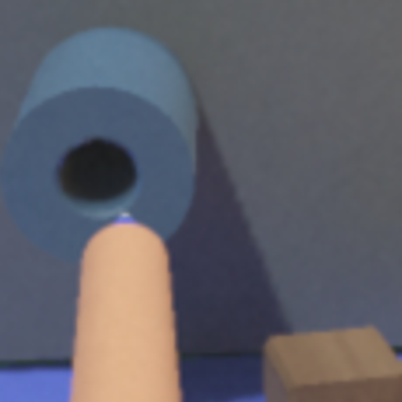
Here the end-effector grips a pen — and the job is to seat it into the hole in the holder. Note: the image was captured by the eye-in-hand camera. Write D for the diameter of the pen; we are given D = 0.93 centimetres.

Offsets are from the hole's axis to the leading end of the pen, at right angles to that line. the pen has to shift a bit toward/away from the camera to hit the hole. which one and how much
away, 1.7 mm
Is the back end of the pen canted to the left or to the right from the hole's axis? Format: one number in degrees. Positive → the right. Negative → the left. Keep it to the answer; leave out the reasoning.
2
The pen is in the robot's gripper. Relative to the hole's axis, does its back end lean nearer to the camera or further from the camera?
nearer
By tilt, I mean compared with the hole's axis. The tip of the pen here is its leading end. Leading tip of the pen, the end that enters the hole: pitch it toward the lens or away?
Toward the lens
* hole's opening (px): x=98, y=177
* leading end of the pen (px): x=125, y=217
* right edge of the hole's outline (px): x=136, y=184
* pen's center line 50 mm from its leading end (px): x=125, y=339
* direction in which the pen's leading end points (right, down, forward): [-0.23, -0.19, 0.95]
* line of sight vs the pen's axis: 14°
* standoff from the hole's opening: 19.7 mm
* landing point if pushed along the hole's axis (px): x=132, y=170
